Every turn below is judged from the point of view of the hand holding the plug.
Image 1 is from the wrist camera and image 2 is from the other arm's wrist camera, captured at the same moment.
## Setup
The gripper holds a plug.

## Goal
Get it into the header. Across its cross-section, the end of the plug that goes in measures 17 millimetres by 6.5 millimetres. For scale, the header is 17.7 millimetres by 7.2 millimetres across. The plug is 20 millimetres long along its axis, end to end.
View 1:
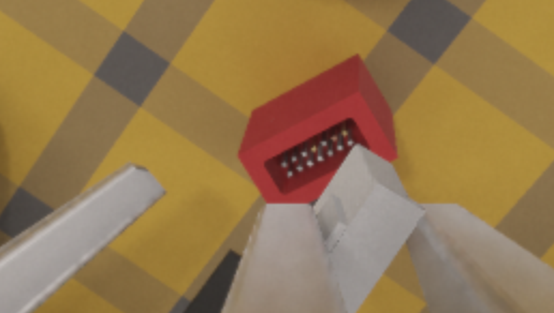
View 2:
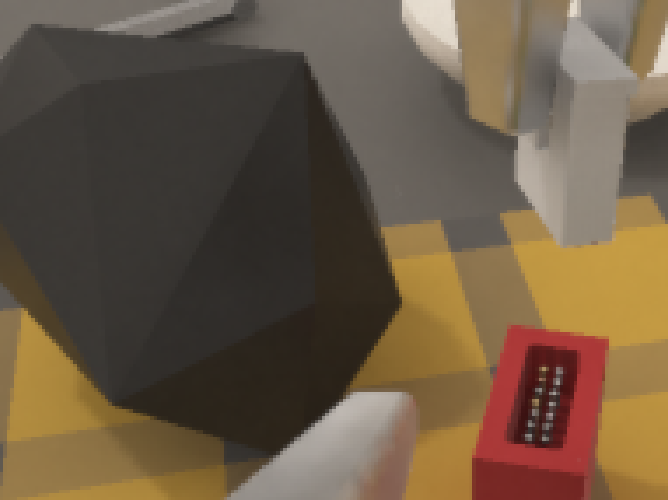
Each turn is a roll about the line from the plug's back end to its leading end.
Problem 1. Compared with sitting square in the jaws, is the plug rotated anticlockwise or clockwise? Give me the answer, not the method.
clockwise
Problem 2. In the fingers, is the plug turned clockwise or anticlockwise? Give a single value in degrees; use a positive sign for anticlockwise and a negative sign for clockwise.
-32
